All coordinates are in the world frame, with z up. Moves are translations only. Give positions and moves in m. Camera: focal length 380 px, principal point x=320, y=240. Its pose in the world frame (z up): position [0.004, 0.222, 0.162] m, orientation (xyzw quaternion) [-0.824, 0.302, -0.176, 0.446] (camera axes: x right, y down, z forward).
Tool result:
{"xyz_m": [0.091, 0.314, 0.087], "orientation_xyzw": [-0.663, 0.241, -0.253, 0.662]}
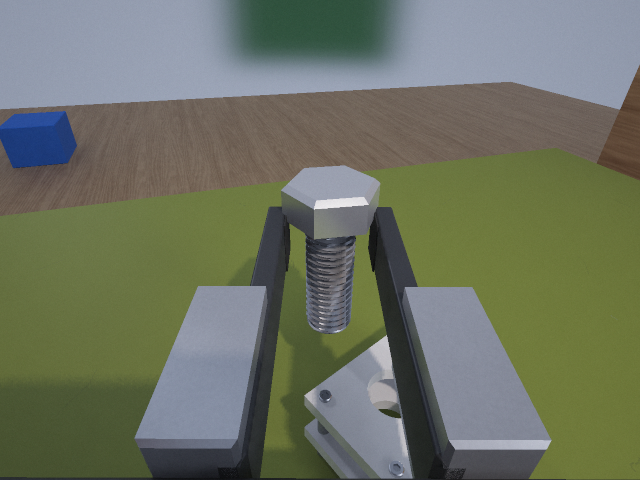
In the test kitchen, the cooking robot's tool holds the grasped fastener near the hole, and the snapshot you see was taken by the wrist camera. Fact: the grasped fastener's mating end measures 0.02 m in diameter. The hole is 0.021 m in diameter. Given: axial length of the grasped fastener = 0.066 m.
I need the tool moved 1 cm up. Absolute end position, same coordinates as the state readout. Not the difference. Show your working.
Now at [0.091, 0.314, 0.087]
Move by [0.000, 0.000, 0.010]
x: 0.091 + 0.000 = 0.091
y: 0.314 + 0.000 = 0.314
z: 0.087 + 0.010 = 0.097
Answer: [0.091, 0.314, 0.097]
